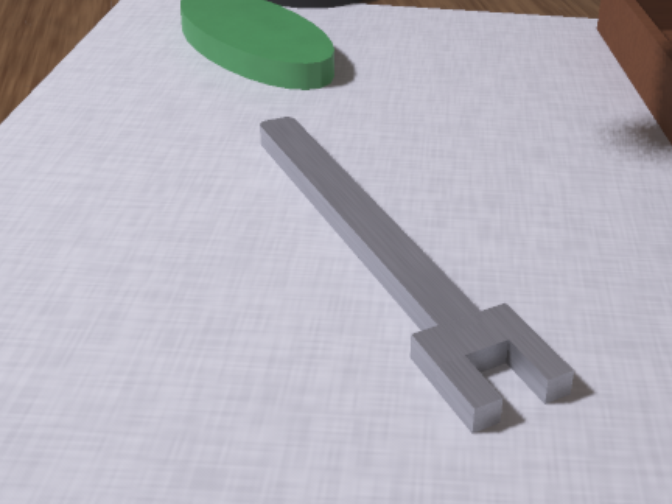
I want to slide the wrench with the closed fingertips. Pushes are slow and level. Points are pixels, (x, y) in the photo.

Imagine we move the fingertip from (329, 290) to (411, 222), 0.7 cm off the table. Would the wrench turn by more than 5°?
No
